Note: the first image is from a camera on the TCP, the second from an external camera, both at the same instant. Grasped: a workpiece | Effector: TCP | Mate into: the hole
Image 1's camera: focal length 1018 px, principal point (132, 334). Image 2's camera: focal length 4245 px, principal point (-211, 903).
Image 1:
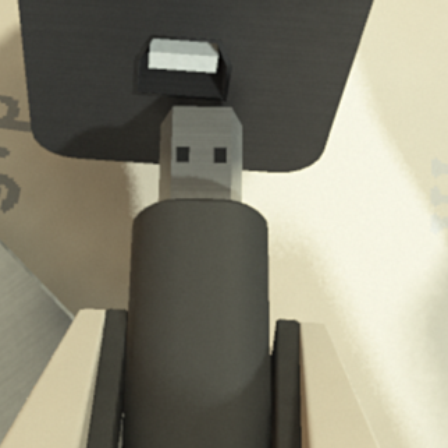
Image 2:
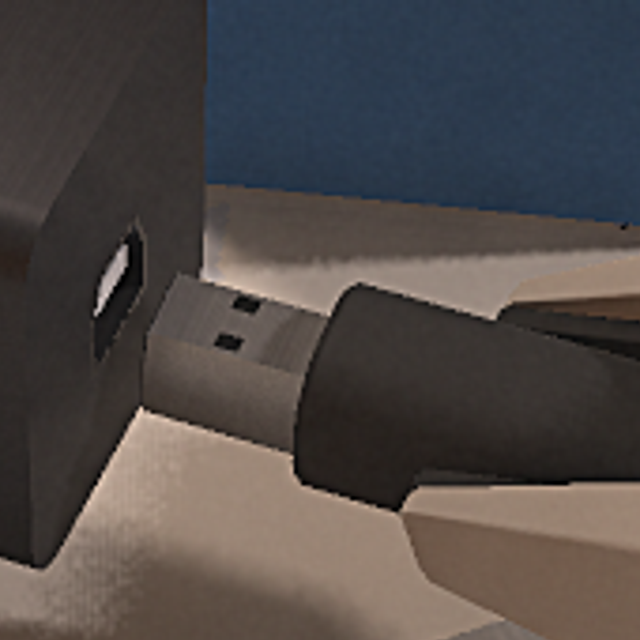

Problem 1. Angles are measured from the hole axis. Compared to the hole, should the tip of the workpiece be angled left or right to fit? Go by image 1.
Right.
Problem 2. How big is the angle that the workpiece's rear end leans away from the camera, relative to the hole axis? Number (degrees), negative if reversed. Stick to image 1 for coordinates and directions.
+1.4
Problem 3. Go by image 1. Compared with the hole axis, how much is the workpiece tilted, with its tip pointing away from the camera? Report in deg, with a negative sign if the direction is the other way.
-1.4
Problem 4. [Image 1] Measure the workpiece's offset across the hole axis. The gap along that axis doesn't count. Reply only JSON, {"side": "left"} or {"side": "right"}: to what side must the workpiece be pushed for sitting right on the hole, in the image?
{"side": "left"}
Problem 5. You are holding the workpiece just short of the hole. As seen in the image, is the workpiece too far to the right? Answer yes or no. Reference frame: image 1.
Yes
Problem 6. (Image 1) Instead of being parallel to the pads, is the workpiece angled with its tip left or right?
left
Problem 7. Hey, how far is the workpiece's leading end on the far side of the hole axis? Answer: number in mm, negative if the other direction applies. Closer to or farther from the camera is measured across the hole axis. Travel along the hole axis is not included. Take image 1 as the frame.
+6.1
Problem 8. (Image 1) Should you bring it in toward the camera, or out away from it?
In toward the camera
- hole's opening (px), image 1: (182, 68)
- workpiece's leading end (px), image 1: (201, 127)
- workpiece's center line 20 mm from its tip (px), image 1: (198, 309)
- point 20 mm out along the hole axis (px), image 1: (171, 251)
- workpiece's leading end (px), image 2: (160, 335)
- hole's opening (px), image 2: (118, 290)
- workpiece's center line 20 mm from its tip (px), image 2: (433, 413)
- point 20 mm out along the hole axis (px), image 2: (392, 371)
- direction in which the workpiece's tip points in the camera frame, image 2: [-0.91, -0.31, 0.27]
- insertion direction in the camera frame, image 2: [-0.90, -0.31, 0.30]
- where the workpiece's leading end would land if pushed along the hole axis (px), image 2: (132, 326)
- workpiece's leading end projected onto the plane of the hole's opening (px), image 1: (202, 110)
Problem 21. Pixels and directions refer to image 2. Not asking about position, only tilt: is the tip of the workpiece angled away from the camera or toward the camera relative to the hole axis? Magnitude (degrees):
2.1 deg toward
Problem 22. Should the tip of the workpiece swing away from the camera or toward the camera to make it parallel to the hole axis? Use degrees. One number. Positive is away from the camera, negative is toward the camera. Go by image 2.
+2.1
